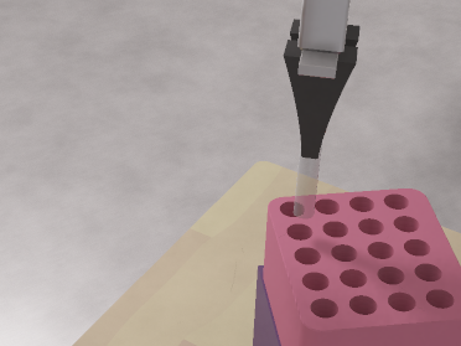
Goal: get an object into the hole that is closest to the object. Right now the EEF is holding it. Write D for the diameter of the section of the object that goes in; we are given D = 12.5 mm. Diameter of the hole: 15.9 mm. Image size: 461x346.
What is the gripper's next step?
Tilt the object's top 11° nearer to the camera, pivoting on its tip. Move the object 1 mm to the left and 2 mm further from the camera. Then push it straight in.
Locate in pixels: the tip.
(303, 214)
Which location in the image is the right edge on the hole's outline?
(312, 233)
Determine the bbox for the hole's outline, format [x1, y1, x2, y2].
[286, 223, 312, 240]
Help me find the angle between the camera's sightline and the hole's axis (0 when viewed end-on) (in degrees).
50°
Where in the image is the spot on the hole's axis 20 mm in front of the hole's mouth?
(302, 206)
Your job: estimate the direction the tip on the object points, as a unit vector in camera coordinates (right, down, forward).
[-0.05, 0.91, 0.42]
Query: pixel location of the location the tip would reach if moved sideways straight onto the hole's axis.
(301, 212)
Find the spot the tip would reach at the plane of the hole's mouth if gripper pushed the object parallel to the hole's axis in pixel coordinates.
(301, 233)
